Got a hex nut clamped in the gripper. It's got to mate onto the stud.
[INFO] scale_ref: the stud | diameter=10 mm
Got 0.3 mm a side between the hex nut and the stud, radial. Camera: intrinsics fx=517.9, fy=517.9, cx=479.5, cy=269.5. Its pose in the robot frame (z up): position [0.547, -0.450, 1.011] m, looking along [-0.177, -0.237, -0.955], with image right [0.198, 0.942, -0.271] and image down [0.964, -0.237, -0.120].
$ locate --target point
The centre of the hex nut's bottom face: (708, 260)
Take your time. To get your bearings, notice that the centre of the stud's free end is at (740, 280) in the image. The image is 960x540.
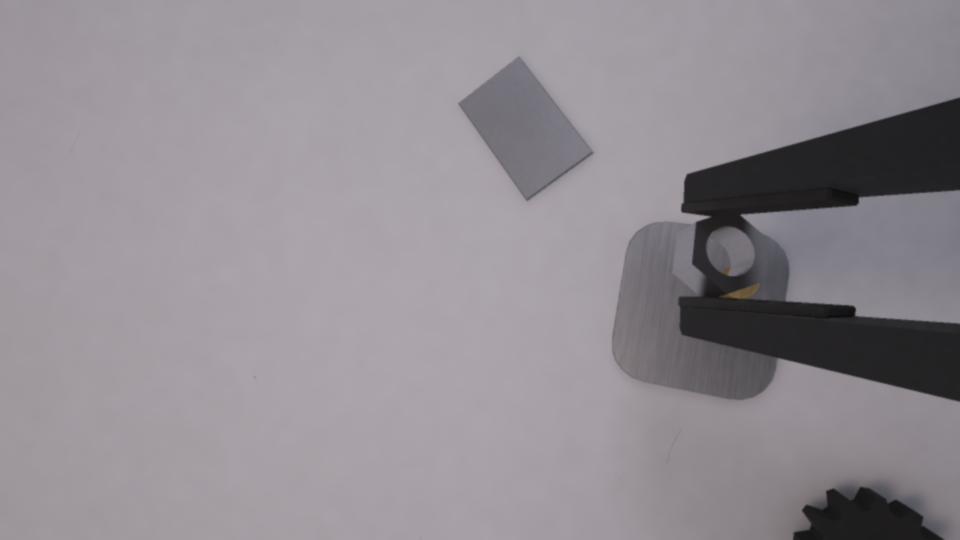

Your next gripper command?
Tilt the hex nut's tail end 23° to the left and 5° toward the bottom of the picture, pivoting on its leading end. Shift the hex nut 12.9 mm to the right and 1.5 mm toward the bottom of the picture. Then push it straight on.

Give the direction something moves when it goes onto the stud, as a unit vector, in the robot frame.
[0.00, 0.00, -1.00]

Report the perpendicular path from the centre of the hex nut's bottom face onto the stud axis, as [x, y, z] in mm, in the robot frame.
[4.1, 12.3, 0.0]

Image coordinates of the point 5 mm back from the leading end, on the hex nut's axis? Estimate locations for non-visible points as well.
(720, 255)

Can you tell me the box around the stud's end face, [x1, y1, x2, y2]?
[721, 263, 759, 298]

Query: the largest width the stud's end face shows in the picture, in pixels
38

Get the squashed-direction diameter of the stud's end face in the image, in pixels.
34

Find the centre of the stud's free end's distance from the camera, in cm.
16.1 cm

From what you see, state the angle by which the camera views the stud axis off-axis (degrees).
12

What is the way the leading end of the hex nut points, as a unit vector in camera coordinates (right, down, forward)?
[-0.12, 0.22, 0.97]

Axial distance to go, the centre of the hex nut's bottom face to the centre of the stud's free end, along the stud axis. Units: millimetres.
Unclear from nearly end-on: roughly 30 to 47 mm. A side view would help.

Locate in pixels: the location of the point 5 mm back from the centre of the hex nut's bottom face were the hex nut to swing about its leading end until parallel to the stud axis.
(711, 257)

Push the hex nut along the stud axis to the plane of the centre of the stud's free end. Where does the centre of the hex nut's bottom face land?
(690, 277)
